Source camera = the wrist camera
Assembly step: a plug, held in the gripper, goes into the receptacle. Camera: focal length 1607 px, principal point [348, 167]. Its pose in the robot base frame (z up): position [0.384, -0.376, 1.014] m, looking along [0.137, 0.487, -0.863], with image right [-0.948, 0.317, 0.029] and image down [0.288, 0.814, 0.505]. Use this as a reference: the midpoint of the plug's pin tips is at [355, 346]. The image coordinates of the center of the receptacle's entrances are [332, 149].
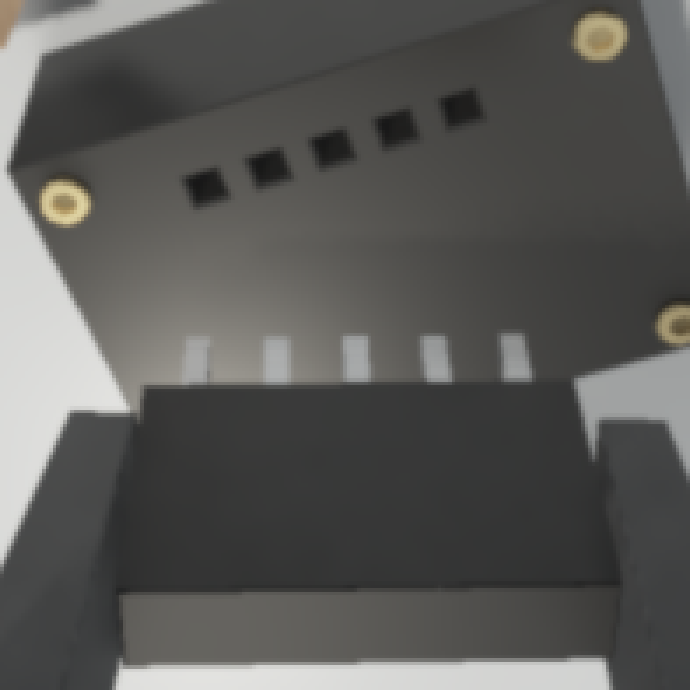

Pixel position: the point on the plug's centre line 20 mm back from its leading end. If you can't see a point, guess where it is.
[362, 477]

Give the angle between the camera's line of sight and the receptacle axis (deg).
30

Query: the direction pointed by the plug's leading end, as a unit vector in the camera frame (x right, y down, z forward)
[-0.03, -0.51, 0.86]

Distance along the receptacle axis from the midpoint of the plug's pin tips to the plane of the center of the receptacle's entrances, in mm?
32.4 mm

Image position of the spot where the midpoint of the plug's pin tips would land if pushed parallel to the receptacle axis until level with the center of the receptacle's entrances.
[346, 184]

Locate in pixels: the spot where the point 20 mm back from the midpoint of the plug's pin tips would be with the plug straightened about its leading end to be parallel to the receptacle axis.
[362, 477]

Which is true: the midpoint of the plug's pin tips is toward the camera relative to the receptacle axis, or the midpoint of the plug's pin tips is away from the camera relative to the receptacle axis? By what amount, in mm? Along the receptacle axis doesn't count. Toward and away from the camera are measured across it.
4.8 mm away

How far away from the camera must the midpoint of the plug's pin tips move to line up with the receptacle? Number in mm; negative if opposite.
-4.8

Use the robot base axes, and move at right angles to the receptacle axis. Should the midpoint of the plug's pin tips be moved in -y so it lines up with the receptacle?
Yes

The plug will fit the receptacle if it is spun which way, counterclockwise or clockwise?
counterclockwise

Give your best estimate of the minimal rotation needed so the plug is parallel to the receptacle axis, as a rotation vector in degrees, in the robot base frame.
[0, 0, 0]

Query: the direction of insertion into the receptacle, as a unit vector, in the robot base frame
[0.00, 0.00, -1.00]

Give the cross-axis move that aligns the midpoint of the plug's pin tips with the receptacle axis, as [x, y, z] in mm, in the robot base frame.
[0.0, -5.0, 0.0]
